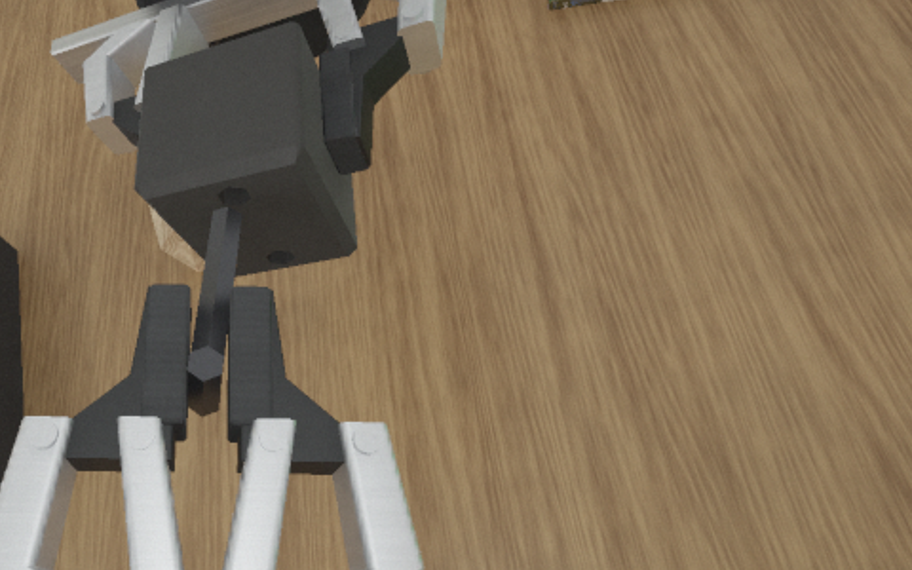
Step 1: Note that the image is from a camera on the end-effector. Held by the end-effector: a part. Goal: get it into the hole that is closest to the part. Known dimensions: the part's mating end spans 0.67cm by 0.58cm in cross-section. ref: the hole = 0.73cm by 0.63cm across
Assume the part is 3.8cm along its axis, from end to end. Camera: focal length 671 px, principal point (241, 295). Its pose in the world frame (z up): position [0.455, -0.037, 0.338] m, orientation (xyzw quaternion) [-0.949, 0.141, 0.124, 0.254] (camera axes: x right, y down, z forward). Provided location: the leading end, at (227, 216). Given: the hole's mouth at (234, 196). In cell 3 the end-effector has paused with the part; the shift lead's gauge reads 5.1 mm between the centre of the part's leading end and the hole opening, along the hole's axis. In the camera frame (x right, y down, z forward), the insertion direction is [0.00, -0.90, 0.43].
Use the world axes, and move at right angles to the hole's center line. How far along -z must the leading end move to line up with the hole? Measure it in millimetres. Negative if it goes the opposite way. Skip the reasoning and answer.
1.2
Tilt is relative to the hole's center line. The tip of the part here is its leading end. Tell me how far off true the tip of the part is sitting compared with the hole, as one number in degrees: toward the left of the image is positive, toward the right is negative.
-6°
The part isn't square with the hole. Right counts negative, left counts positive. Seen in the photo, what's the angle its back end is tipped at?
6°
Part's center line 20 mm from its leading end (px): (215, 300)
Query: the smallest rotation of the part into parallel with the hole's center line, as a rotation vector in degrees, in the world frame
[9, -2, 3]
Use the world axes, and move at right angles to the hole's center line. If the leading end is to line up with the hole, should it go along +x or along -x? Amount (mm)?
1.0 mm +x
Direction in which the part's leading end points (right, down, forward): [0.10, -0.84, 0.54]
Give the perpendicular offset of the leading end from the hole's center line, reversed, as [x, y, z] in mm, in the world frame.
[1.0, -0.2, -1.2]
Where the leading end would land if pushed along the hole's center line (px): (227, 194)
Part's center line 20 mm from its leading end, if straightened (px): (226, 307)
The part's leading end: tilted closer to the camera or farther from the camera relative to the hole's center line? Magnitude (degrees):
7° farther
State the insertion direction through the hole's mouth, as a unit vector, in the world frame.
[0.23, 0.97, 0.05]
